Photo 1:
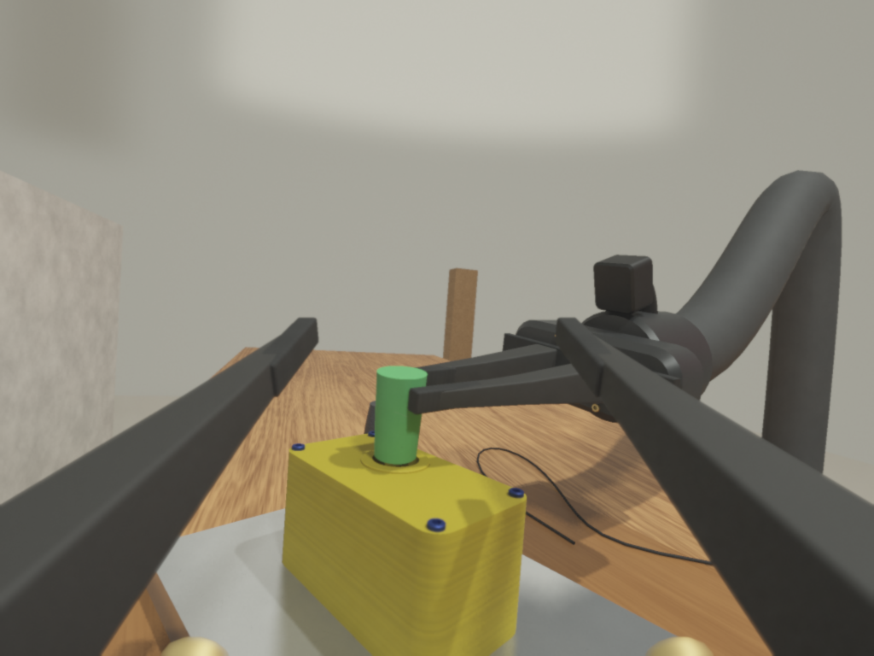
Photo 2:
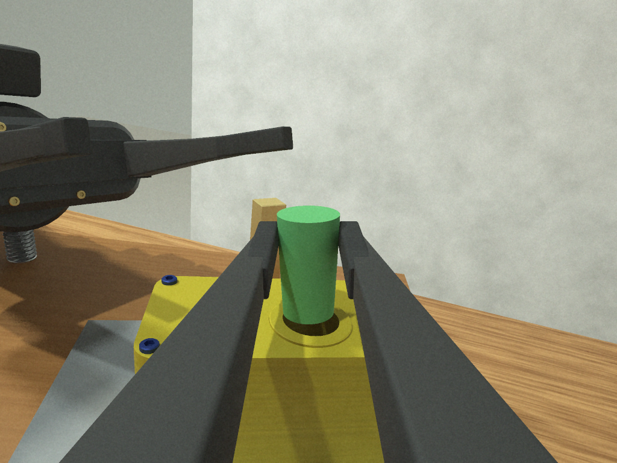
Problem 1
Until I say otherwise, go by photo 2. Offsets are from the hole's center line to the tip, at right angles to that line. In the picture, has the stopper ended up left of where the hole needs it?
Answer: Yes
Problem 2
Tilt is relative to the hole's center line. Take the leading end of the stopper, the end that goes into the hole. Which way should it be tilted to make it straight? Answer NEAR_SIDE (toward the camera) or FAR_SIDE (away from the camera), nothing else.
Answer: FAR_SIDE
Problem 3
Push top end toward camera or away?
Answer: toward
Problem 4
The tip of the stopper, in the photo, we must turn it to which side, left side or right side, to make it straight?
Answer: left
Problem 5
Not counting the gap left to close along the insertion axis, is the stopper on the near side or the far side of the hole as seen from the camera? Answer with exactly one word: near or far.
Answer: far
